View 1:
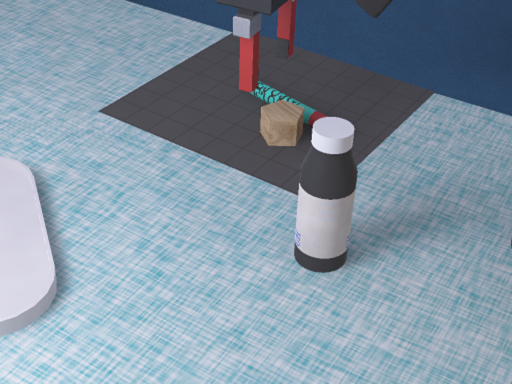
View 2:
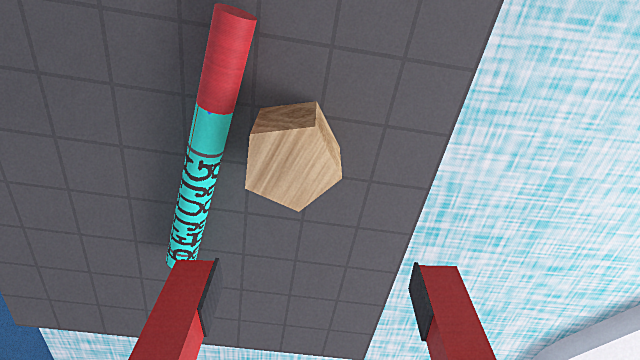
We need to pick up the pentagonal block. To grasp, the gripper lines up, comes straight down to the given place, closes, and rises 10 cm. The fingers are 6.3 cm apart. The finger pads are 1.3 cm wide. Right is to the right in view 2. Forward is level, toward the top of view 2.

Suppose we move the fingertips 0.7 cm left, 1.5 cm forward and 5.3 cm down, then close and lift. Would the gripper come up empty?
No

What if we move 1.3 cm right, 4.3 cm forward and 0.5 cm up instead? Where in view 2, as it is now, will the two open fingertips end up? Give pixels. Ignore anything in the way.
(242, 166) and (487, 172)

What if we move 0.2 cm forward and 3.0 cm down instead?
(239, 211) and (396, 214)
